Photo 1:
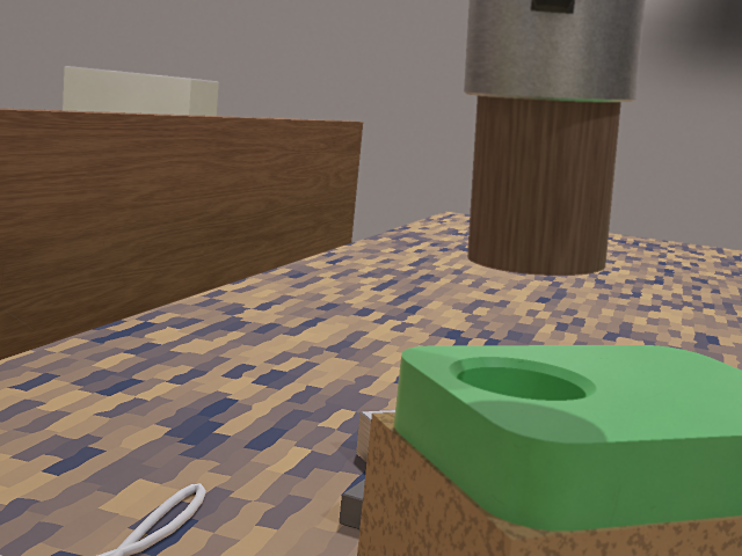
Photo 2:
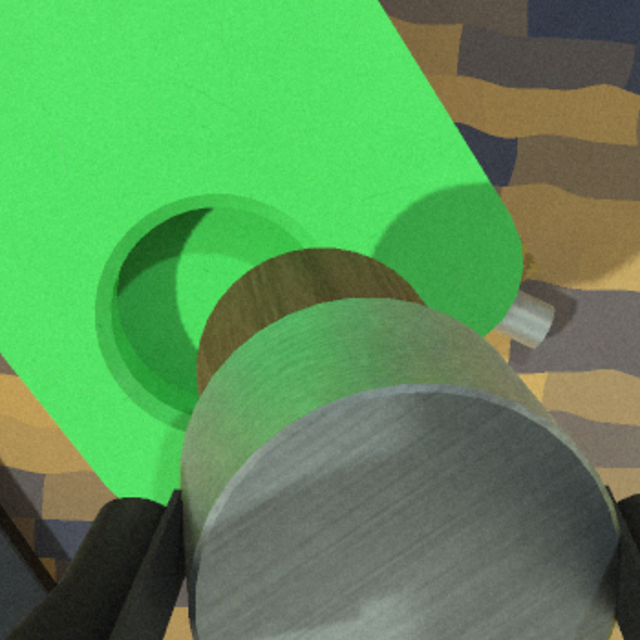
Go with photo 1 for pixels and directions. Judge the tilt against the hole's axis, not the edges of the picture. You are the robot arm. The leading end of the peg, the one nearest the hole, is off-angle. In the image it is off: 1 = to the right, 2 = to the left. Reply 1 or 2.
1
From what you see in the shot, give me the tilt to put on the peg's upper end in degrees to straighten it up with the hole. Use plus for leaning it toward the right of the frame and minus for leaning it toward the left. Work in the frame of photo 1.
3°
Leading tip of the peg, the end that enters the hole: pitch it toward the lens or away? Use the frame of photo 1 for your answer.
Toward the lens
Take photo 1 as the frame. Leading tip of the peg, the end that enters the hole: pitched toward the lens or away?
Away
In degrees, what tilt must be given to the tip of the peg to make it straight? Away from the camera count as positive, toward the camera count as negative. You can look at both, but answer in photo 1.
-3°
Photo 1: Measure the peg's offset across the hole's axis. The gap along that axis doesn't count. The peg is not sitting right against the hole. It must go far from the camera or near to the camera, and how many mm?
Far from the camera, by 11.7 mm.
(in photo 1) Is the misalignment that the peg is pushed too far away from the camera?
No
